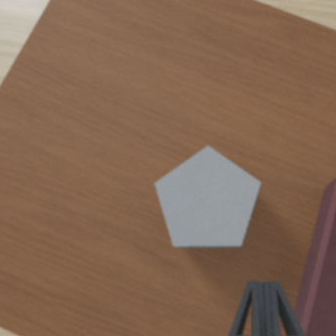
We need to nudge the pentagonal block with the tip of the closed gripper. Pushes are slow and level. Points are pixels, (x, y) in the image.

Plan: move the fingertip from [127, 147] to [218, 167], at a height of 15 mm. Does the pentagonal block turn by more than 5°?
Yes
